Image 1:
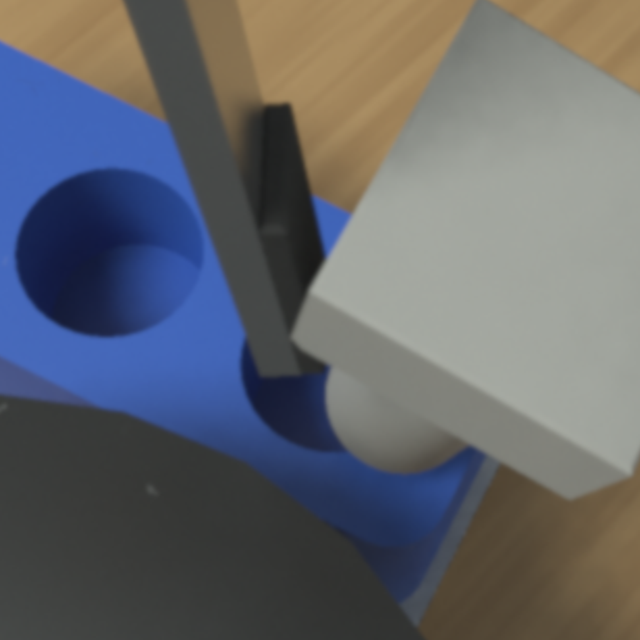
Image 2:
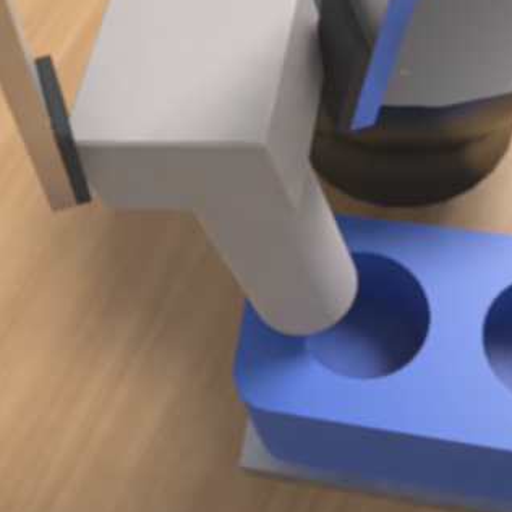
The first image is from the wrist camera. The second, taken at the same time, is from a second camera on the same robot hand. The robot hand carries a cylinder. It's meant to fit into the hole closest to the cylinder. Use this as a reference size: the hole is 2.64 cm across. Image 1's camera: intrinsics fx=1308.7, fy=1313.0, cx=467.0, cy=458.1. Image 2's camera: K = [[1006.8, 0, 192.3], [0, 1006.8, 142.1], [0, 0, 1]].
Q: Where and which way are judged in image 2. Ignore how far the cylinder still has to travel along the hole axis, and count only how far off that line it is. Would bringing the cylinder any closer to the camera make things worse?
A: No
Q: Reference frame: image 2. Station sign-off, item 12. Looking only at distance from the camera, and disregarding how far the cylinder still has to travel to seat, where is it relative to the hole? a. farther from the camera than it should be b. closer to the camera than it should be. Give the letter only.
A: a
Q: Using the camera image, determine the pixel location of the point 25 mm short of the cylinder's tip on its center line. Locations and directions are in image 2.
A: (270, 222)
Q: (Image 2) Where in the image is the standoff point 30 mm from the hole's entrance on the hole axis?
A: (358, 254)
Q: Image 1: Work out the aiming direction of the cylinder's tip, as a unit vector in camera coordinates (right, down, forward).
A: [-0.22, 0.15, 0.96]
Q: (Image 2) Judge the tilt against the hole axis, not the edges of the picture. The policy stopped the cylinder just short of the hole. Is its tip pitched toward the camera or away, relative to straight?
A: Its tip is pitched toward the camera.
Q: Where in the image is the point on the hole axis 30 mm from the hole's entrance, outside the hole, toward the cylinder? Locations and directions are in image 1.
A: (333, 273)
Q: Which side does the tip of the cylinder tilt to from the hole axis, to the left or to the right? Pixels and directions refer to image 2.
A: Right
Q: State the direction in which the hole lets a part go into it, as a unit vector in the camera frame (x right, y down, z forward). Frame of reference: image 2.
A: [0.16, 0.49, 0.86]
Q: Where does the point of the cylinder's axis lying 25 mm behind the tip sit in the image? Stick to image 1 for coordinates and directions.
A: (439, 357)
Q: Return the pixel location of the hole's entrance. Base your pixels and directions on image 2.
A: (362, 313)
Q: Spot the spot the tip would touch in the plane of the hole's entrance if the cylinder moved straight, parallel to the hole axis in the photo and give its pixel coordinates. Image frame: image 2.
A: (305, 295)
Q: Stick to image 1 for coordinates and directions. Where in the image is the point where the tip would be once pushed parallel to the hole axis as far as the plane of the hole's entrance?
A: (400, 411)
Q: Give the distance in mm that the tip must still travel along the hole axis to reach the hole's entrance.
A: 6.0 mm
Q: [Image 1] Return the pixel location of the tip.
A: (402, 397)
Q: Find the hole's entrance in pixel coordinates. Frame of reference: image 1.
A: (334, 363)
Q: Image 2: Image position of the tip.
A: (303, 285)
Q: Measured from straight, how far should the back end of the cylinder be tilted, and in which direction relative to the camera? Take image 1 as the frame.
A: 8°, away from the camera
